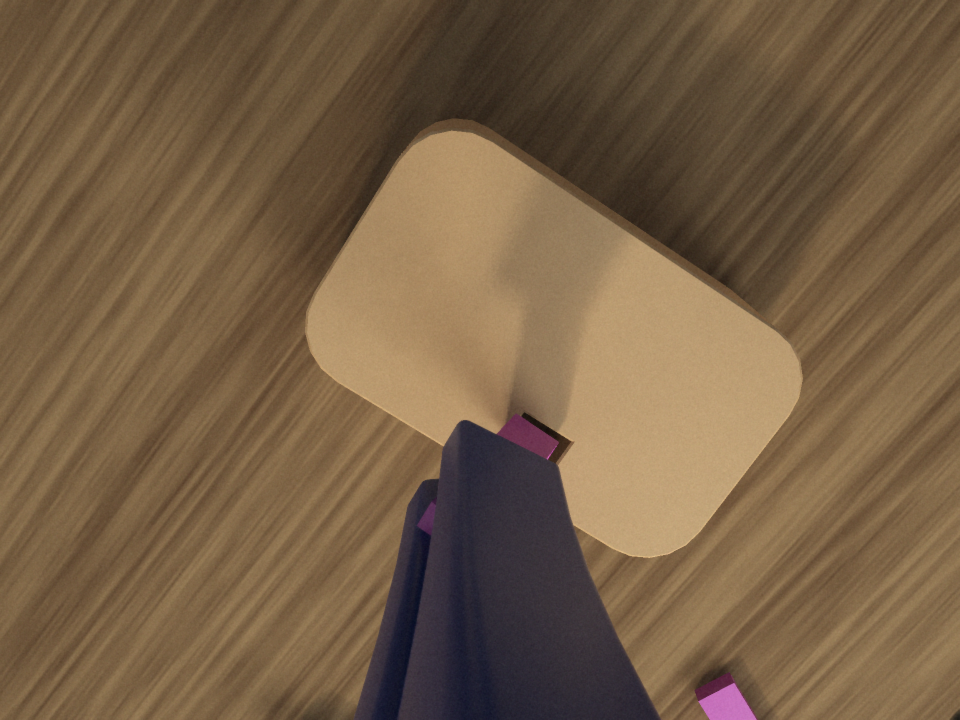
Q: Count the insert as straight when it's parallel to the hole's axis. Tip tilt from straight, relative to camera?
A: 5.6° away from the camera.

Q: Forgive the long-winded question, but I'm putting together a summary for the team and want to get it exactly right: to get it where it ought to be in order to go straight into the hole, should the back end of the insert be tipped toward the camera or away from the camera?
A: Away

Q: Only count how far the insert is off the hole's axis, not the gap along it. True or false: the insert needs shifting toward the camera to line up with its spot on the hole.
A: False

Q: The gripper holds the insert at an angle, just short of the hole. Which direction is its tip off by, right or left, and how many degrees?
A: Right, 16.7 degrees

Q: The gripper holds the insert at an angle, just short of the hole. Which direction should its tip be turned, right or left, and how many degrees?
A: Left, 16.7 degrees

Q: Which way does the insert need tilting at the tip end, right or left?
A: Left

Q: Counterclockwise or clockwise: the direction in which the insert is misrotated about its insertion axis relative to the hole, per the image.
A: counterclockwise

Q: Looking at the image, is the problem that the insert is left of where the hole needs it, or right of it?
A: It's left of it.

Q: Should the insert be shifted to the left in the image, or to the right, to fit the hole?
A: It should be shifted to the right.

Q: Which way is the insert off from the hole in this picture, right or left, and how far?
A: Left, 1.3 mm
